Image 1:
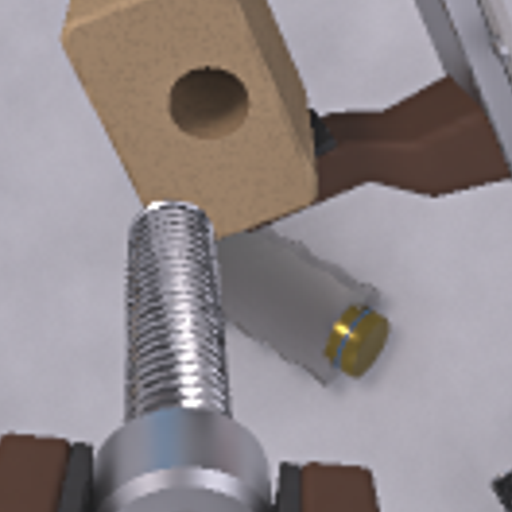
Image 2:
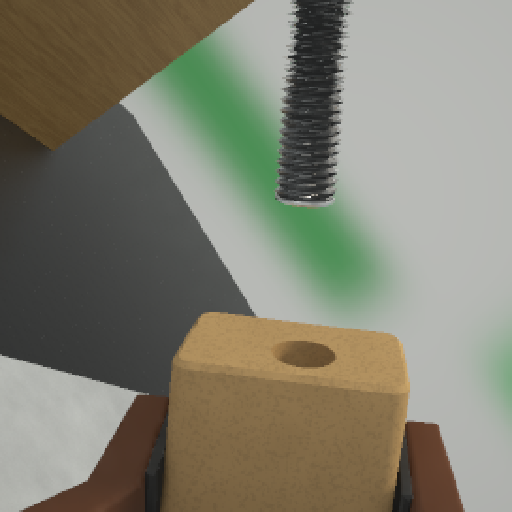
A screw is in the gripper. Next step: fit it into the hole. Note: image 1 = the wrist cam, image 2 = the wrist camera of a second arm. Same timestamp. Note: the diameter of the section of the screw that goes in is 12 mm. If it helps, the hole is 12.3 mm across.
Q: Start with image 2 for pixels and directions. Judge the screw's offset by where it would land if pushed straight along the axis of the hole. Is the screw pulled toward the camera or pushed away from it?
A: pushed
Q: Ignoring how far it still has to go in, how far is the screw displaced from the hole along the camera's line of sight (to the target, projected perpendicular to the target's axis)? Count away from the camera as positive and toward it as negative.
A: +6.7 mm
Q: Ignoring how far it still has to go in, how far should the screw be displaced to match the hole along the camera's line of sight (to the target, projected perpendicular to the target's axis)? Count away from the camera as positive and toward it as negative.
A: -6.7 mm
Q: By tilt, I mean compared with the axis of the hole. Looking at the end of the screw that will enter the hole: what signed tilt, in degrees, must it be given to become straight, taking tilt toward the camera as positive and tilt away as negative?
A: 2°
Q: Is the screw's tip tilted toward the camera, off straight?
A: No.
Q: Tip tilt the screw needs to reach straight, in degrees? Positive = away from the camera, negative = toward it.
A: -2°
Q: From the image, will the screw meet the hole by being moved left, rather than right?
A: No
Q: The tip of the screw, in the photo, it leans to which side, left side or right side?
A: right
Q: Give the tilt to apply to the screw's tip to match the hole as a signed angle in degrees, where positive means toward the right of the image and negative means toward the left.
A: -2°
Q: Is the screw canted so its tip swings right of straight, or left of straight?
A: Right
